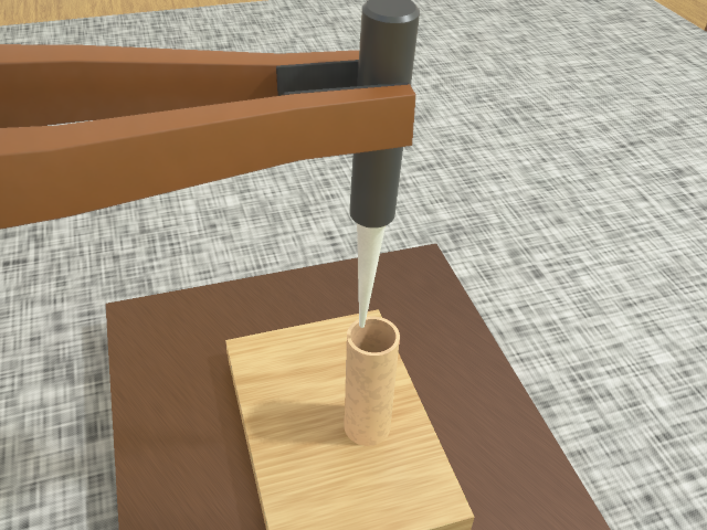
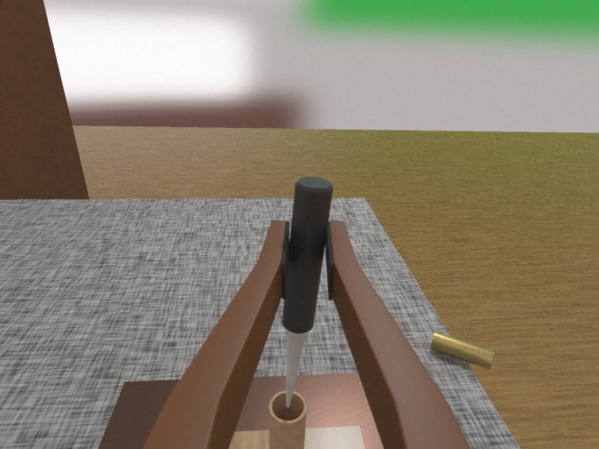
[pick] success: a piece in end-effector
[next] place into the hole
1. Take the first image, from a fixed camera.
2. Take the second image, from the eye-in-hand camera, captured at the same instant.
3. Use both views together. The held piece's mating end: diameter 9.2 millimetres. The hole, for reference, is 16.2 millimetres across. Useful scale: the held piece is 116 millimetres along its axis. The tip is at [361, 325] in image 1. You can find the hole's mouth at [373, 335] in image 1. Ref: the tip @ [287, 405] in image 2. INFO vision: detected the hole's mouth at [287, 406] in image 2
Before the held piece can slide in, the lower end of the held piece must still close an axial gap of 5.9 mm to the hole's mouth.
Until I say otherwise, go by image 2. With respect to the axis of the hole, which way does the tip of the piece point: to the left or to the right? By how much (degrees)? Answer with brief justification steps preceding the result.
Tip at [287, 405]
50 mm back along its center line: [297, 326]
If it were straight, that would be at [290, 326]
The difference has a component of 7.0 px to the right
At about 2.33 px/mm, that's 7.0 / 2.33 = 3.0 mm
Its upper end leans asin(3.0 / 50) = 3° that way, so its tip points to the left
=> left, 3°
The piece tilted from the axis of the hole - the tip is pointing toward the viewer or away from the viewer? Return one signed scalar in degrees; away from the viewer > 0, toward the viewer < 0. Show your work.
Tip at [287, 405]
50 mm back along its center line: [297, 326]
If it were straight, that would be at [290, 326]
The difference has a component of 1.0 px away from the viewer
At about 1.61 px/mm, that's 1.0 / 1.61 = 0.6 mm
Its upper end leans asin(0.6 / 50) = 1° that way, so its tip points toward the viewer
=> -1
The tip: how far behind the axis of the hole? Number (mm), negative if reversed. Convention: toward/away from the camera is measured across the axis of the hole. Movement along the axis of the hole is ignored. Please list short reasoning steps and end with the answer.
Image 2: tip at [287, 405], hole at [287, 406]
Image 1: tip at [361, 325], hole at [373, 335]
Let g be the gap along the axis, d the offset away from image 2's camera, and s the offset to the right in image 2
s ≈ 0.0 mm
In image 2 it looks 0.1 mm out along the axis: 0.61 g + 0.79 d = 0.1
In image 1 it looks -4.2 mm across the axis (right is positive): 0.96 d + 0.29 s = -4.2
Solving: g = 5.8 mm, d = -4.4 mm
=> -4.4
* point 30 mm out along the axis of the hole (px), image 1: [377, 273]
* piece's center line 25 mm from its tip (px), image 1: [366, 276]
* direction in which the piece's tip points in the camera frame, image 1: [-0.05, 0.71, 0.71]
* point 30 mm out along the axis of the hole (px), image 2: [289, 362]
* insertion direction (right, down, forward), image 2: [-0.04, 0.89, 0.45]
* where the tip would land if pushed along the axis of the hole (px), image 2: [287, 413]
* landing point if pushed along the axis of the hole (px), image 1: [361, 337]
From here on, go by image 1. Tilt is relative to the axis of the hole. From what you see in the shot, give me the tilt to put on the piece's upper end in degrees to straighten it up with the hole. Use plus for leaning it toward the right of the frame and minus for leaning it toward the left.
-2°
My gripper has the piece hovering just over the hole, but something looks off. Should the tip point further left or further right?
Further right.
